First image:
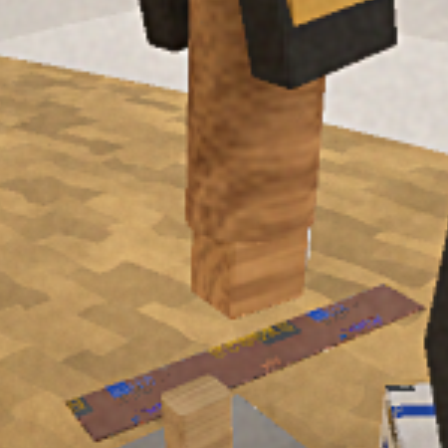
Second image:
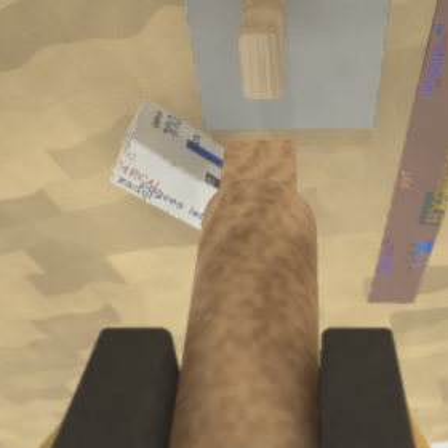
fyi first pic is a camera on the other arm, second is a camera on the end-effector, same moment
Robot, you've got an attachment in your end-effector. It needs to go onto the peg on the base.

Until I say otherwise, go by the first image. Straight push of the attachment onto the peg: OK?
No. Swing the attachment's back end 3 deg to the left, pivoting on its leading end. Move the attachment 10.8 mm to the left and 7.5 mm toward the viewer. Then slide it straight on.
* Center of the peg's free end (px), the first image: (195, 394)
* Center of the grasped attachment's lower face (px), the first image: (247, 293)
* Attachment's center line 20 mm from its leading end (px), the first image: (251, 197)
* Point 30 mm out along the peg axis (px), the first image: (188, 260)
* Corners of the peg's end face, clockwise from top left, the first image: (157, 395), (209, 373), (234, 393), (181, 417)
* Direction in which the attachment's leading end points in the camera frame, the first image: [-0.05, 0.90, 0.44]
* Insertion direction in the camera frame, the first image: [0.00, 0.88, 0.47]
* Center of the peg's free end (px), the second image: (261, 68)
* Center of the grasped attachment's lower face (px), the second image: (263, 178)
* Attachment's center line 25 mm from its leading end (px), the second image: (257, 267)
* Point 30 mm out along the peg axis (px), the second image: (255, 151)
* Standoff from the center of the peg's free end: 18.4 mm
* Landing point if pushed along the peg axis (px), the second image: (266, 129)
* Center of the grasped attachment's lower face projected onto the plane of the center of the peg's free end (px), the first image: (248, 371)
